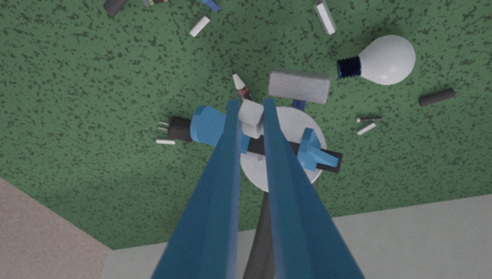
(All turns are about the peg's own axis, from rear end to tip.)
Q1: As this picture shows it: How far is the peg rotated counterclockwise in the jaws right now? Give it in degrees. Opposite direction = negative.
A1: -23.7

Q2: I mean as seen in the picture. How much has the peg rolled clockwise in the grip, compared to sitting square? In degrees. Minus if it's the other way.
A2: +23.7
